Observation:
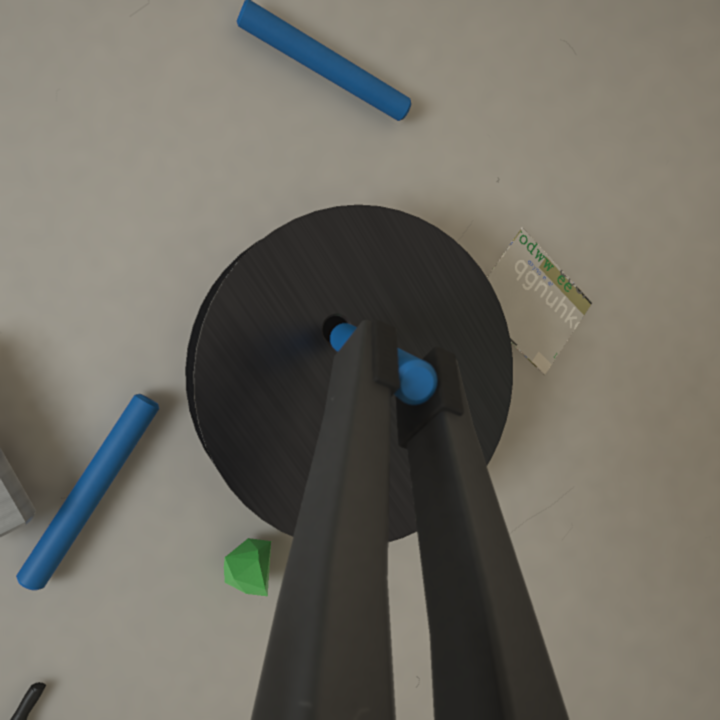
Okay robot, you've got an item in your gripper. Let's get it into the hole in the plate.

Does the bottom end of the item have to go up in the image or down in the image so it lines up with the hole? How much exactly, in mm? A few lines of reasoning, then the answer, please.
Tip at (344, 337), hole at (336, 330)
Gap along the axis ≈ 11.0 mm
Pushed straight in, it lands at (333, 337)
Its miss has a component of 7.3 px down in the image
Scale that way ≈ 2.86 px/mm
Offset = 7.3 / 2.86 = 2.6 mm
Final answer: 2.6 mm up
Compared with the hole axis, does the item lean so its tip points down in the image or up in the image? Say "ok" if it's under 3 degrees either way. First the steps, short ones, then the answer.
Tip at (344, 337)
50 mm back along its center line: (387, 364)
If it were straight, that would be at (412, 340)
The difference has a component of 24.9 px down in the image
At about 3.97 px/mm, that's 24.9 / 3.97 = 6.3 mm
Its back end leans asin(6.3 / 50) = 7° that way, so its tip points up in the image
Final answer: Up
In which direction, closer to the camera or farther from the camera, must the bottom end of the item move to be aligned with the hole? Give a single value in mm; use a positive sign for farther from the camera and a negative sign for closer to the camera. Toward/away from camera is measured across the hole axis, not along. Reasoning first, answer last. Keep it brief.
Tip at (344, 337), hole at (336, 330)
Gap along the axis ≈ 11.0 mm
Pushed straight in, it lands at (333, 337)
Its miss has a component of 3.6 px closer to the camera
Scale that way ≈ 2.7 px/mm
Offset = 3.6 / 2.7 = 1.3 mm
Final answer: 1.3
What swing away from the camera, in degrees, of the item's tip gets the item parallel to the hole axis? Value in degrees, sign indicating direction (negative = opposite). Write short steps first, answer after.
Tip at (344, 337)
50 mm back along its center line: (387, 364)
If it were straight, that would be at (412, 340)
The difference has a component of 23.0 px closer to the camera
At about 3.59 px/mm, that's 23.0 / 3.59 = 6.4 mm
Its back end leans asin(6.4 / 50) = 7° that way, so its tip points farther from the camera
Final answer: -7
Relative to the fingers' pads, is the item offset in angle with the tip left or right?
Right
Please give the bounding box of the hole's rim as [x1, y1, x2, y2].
[323, 315, 350, 344]
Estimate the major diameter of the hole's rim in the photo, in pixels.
29
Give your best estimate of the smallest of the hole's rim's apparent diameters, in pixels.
27
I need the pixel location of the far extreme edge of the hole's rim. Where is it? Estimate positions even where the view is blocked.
(350, 330)
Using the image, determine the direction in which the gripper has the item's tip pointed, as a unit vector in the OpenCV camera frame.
[-0.24, -0.17, 0.95]
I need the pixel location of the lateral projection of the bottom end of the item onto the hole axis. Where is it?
(348, 330)
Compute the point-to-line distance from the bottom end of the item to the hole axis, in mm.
2.9
